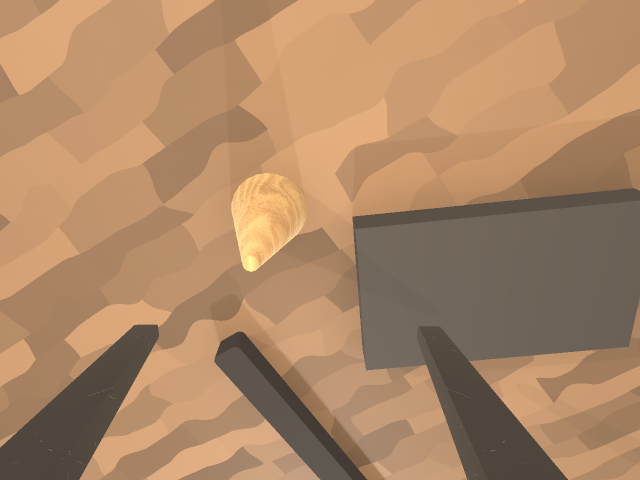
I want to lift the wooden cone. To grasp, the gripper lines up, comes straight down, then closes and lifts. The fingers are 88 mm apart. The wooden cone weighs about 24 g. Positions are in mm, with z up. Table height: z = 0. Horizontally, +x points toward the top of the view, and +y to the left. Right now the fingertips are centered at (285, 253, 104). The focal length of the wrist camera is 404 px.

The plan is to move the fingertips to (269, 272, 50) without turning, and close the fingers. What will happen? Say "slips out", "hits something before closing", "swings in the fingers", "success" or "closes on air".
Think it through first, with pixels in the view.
Open fingertips: (163, 293) and (348, 294)
Their height above the table: 50 mm
Way in: clear.
Between the pads: nothing. They close 14 mm to the side of it.
Answer: closes on air

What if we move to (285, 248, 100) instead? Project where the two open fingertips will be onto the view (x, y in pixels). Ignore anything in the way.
(175, 324) and (428, 325)

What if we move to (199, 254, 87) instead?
(196, 467) and (388, 467)

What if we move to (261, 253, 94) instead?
(177, 368) and (405, 369)

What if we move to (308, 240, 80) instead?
(205, 241) and (441, 243)
